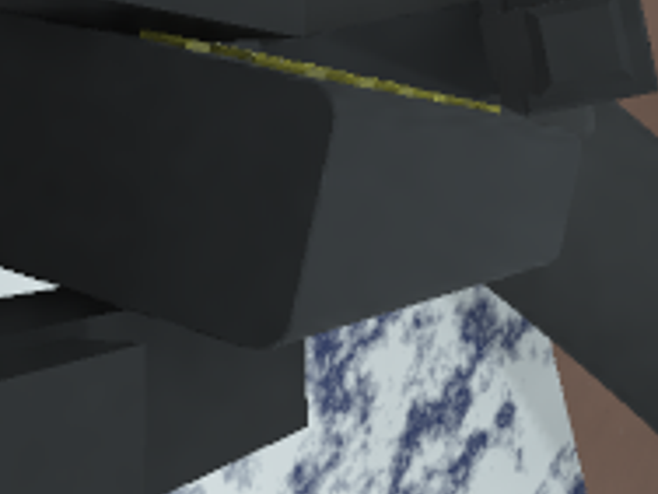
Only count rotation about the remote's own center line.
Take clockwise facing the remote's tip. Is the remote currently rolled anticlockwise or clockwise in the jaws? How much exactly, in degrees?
13.5° anticlockwise
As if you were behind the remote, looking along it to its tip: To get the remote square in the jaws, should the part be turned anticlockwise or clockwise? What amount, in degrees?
13.5° anticlockwise
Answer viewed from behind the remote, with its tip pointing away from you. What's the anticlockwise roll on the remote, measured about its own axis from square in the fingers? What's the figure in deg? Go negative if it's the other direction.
-13.5
